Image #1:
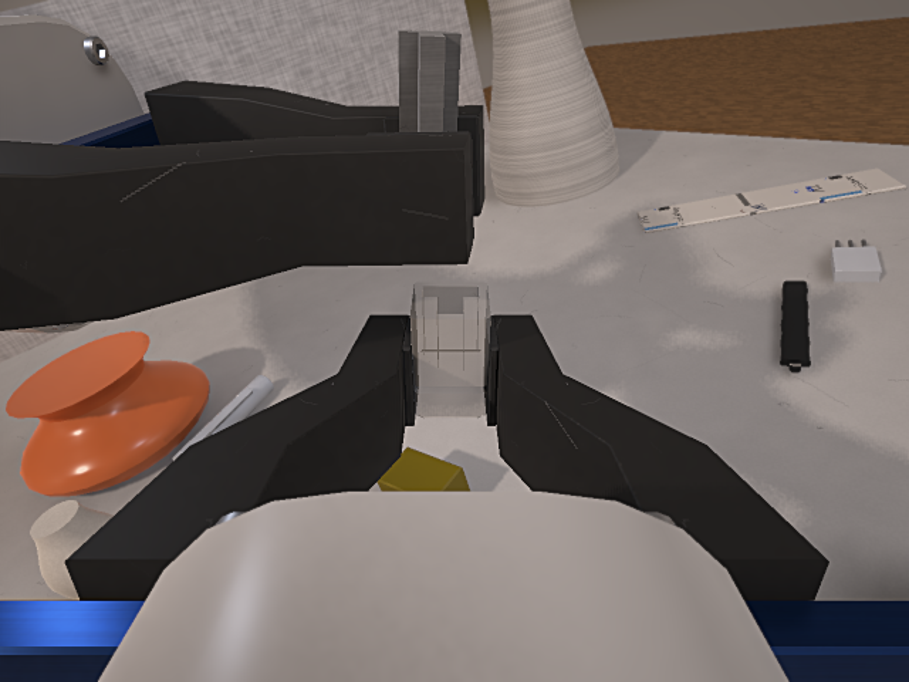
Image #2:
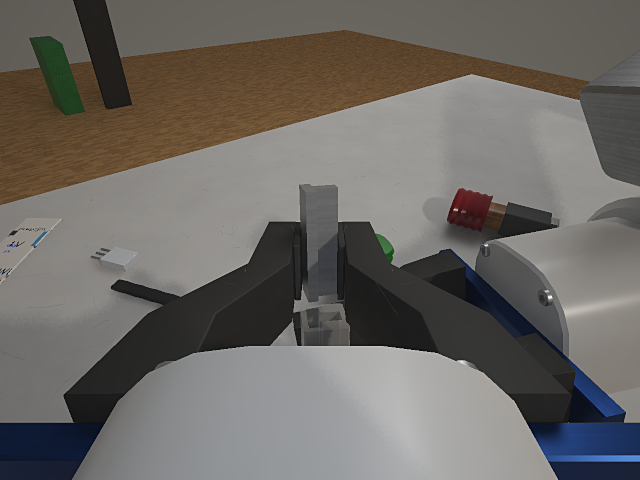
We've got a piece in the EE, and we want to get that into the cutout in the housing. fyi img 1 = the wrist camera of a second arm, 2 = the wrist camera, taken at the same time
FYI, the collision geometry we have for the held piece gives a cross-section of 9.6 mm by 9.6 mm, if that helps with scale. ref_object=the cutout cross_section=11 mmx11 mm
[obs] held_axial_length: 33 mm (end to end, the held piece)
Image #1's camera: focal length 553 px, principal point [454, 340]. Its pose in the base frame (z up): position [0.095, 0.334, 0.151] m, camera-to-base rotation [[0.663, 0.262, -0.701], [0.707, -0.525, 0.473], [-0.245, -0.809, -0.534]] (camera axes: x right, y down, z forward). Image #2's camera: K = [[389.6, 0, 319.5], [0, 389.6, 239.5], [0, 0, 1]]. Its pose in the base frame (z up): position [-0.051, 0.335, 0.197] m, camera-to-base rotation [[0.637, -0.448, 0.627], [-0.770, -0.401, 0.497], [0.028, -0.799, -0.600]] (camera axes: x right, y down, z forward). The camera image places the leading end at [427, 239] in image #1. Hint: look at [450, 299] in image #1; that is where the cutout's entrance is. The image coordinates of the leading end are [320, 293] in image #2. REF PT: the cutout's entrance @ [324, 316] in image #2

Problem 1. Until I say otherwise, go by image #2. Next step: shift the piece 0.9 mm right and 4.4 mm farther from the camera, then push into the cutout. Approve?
No. Swing the piece's back end 2.5 degrees closer to the camera, pivoting on its leading end. Roll it 5.8 degrees clockwise, as seen from its back end. Then make that move, and push it straight in.
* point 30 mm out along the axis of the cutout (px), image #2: [323, 231]
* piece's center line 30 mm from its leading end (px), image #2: [319, 197]
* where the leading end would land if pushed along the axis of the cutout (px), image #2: [321, 324]
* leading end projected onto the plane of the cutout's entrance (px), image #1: [428, 295]
